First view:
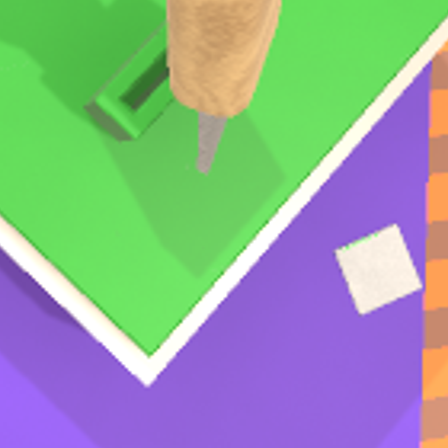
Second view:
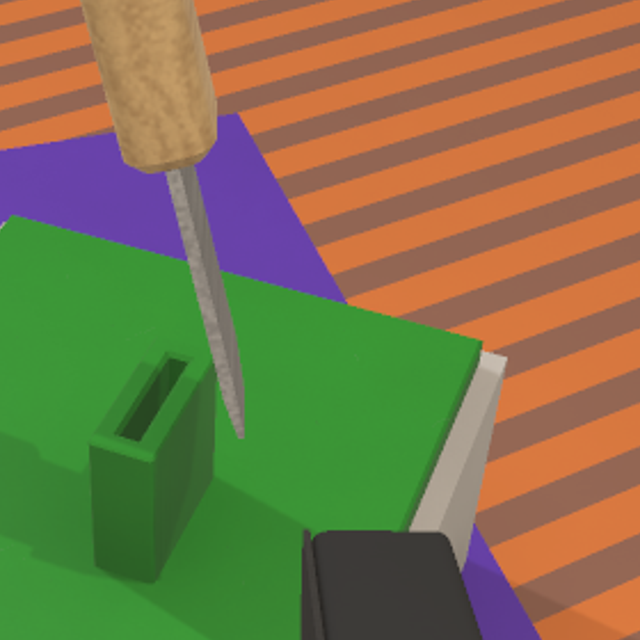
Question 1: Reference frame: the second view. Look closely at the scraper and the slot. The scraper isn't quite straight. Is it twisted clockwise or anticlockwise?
anticlockwise
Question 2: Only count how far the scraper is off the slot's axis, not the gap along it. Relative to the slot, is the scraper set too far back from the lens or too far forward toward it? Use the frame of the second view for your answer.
Too far forward toward the lens, 8.8 mm.
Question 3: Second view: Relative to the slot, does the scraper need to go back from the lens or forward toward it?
Back from the lens, 8.8 mm.
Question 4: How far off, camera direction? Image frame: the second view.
8.8 mm too close to the camera.
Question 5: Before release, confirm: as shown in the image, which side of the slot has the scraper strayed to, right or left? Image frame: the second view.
Right
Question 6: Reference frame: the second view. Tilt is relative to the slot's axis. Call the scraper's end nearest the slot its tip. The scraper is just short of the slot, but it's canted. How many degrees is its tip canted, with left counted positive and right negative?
-14°
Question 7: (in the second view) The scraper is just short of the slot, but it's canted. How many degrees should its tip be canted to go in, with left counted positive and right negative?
+14°
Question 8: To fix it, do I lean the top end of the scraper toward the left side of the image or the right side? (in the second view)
Right side
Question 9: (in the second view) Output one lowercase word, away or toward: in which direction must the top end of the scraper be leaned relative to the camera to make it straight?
toward
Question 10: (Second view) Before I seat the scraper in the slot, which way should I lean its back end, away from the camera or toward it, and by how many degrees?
Toward the camera, by 12 degrees.
